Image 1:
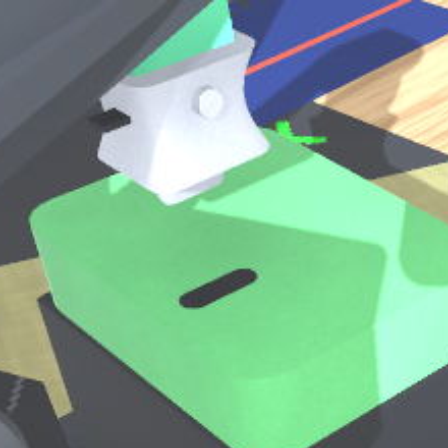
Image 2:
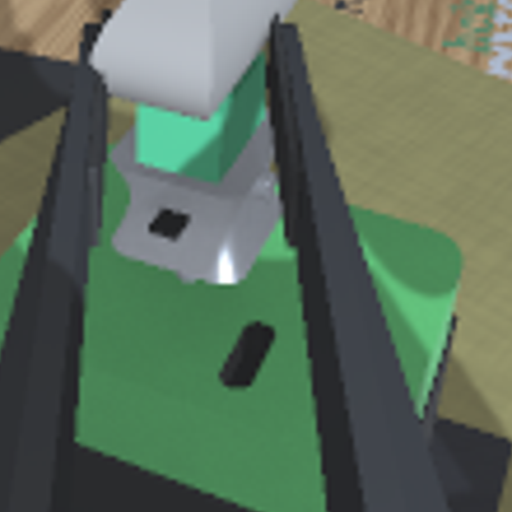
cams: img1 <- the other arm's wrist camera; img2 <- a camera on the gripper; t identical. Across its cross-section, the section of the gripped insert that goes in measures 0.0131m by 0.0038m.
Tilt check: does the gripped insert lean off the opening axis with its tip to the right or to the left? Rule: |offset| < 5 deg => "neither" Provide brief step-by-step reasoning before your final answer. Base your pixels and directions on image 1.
Tip at [192, 190]
20 mm back along its center line: [163, 52]
If it were straight, that would be at [169, 52]
The difference has a component of 6.0 px to the left
At about 7.33 px/mm, that's 6.0 / 7.33 = 0.8 mm
Its tail end leans asin(0.8 / 20) = 2° that way, so its tip points to the right
Final answer: neither
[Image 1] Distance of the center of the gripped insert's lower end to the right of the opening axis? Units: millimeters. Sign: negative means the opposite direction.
-1.6
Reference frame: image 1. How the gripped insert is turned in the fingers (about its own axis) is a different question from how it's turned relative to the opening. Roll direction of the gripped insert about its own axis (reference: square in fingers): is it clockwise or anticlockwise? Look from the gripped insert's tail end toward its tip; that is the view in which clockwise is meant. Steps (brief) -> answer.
Across its tip, its midline runs from [164, 202] to [219, 178]
Square in the fingers, that would run from [174, 206] to [209, 174]
So it's rolled about 24° clockwise
Final answer: clockwise
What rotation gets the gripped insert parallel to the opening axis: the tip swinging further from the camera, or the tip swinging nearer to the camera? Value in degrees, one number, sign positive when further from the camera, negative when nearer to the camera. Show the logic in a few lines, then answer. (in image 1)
If it were straight, the gripped insert would be seen about 63° from end-on
It's seen about 63° from end-on
Its tail end leans 63 - 63 = 0°
Final answer: 0
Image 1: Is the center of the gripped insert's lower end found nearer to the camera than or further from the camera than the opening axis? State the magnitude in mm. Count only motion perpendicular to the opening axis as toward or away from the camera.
10.7 mm further
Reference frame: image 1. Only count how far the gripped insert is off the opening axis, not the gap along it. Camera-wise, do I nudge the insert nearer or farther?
nearer
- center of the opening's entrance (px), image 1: [218, 288]
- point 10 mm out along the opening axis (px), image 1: [209, 228]
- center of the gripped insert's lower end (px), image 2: [198, 258]
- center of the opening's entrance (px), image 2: [248, 354]
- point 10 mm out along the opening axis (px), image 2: [254, 301]
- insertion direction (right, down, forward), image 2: [-0.06, 0.86, 0.51]
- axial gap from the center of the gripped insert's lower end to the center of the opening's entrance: 10.6 mm
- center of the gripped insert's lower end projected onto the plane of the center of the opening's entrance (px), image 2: [194, 314]
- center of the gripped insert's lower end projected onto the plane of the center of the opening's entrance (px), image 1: [202, 252]
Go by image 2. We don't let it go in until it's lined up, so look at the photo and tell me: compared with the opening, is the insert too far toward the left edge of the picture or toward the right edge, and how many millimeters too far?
Toward the left edge, 8.2 mm
